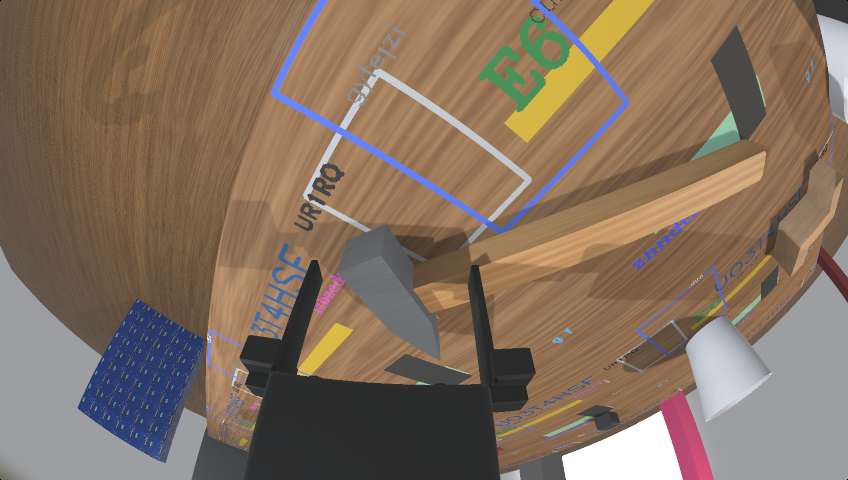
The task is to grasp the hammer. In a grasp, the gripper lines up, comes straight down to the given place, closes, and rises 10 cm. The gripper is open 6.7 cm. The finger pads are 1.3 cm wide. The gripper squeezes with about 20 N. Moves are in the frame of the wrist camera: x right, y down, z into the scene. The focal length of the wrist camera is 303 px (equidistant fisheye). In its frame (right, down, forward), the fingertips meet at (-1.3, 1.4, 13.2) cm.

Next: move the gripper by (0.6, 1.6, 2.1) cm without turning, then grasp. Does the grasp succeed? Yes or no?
Yes

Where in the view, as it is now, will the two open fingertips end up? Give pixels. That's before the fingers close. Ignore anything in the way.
(345, 296) and (474, 300)
